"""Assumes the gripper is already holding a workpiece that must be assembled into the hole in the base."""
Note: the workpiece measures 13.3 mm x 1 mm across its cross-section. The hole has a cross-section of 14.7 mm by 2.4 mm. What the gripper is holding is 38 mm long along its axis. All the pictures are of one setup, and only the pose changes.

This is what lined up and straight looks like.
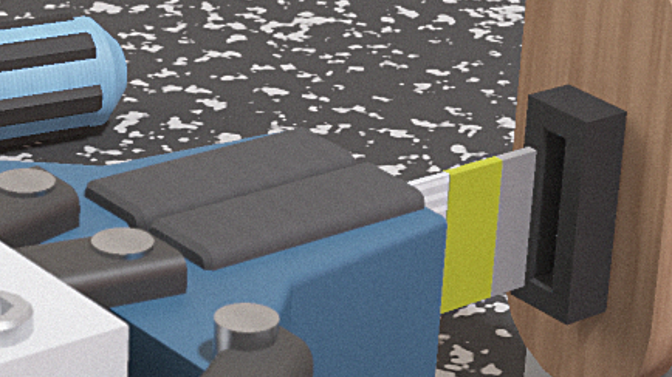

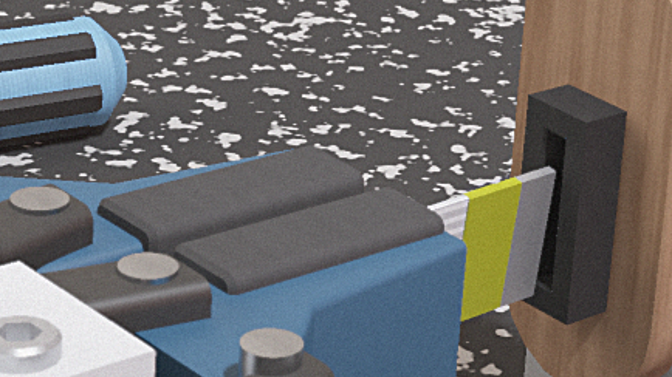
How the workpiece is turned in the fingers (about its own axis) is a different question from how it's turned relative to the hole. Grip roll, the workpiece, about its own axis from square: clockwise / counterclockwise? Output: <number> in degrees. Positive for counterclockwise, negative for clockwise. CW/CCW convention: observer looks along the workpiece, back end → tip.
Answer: -8
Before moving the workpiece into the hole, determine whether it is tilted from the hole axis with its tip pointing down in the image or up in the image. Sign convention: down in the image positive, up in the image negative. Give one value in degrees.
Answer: -1
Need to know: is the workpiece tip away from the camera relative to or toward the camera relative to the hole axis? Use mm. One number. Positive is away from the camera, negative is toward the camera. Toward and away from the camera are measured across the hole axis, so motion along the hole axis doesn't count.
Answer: 1.3
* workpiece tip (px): (540, 231)

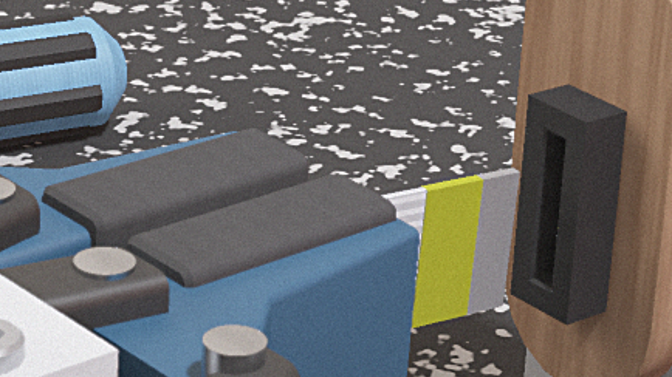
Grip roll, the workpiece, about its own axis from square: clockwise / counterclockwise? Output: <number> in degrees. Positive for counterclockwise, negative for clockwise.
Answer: 0
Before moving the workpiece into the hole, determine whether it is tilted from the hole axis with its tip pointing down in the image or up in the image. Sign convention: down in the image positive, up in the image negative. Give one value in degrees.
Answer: 4
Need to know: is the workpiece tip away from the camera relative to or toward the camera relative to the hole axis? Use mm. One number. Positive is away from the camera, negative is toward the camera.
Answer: 1.9
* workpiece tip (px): (507, 237)

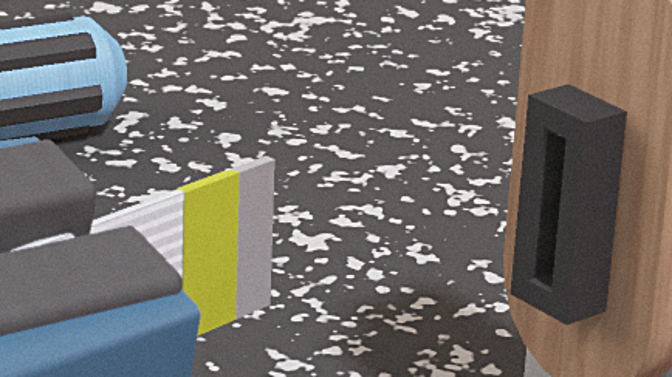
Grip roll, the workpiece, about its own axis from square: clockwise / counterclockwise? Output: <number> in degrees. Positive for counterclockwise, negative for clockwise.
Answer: 11
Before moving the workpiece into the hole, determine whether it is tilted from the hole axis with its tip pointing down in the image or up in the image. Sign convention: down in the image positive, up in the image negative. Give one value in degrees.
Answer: -4
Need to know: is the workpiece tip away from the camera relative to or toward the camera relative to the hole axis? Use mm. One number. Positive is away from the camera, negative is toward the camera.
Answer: 2.5
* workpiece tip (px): (268, 231)

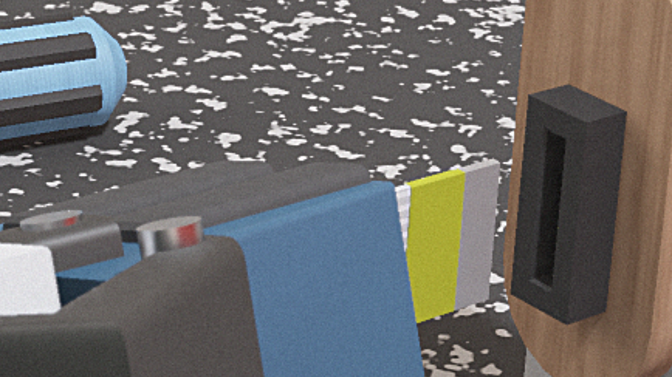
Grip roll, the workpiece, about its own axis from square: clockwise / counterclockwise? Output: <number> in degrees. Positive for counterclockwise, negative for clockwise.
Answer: -19
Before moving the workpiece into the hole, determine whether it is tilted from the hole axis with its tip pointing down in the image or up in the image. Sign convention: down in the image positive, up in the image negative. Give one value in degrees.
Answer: 0
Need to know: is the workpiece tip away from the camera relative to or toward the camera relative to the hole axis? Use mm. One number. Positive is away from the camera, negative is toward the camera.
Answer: -0.2
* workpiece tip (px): (490, 229)

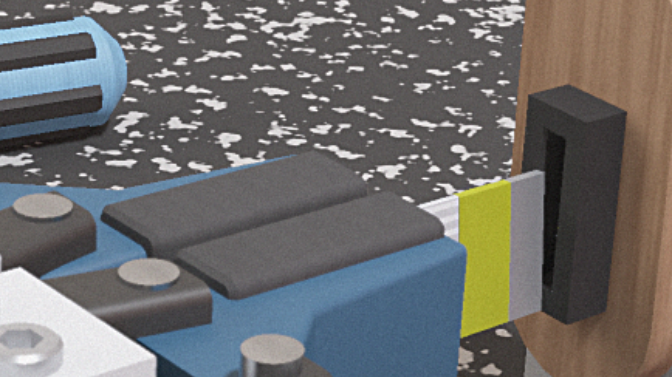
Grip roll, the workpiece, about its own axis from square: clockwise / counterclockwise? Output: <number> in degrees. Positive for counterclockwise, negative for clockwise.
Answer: 5
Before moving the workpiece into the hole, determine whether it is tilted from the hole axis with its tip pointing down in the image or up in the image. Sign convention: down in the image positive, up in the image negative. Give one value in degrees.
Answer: 0
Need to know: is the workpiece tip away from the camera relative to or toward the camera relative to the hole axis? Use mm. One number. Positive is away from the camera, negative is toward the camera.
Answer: 2.2
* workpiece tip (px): (539, 240)

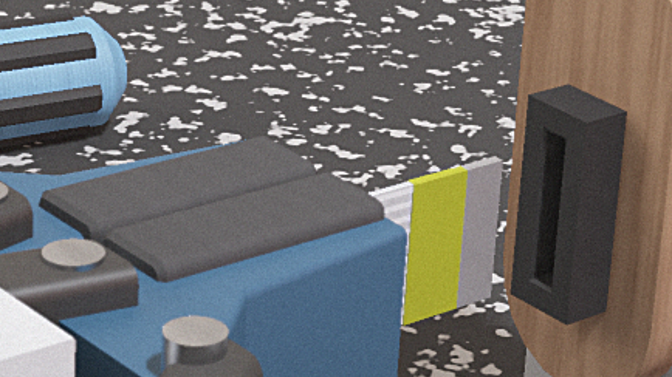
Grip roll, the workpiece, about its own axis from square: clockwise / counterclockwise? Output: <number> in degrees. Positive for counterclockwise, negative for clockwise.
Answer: 0
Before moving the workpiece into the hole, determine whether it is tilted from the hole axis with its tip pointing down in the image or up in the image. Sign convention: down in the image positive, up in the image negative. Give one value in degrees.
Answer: 0
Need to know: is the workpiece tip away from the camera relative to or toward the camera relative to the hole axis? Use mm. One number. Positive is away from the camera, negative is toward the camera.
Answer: 0.0
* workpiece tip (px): (492, 227)
